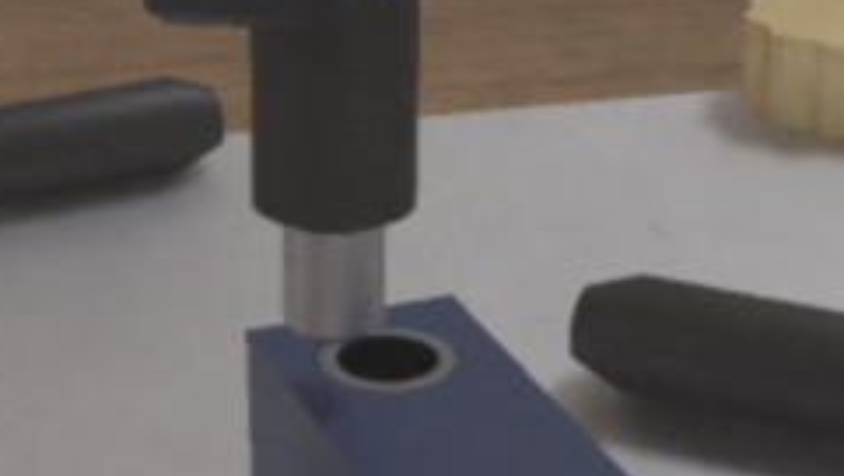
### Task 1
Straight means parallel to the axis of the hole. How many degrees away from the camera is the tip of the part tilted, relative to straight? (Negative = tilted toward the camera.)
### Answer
-2°

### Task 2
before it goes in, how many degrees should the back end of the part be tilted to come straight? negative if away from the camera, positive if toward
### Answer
+2°

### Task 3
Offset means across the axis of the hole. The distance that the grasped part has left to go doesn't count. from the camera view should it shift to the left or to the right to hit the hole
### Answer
to the right

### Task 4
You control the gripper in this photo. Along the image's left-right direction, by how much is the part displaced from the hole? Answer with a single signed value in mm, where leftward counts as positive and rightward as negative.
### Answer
+5.4 mm

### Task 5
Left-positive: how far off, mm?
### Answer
5.4 mm

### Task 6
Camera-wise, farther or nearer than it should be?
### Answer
Nearer

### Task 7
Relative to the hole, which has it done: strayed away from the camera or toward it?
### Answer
toward
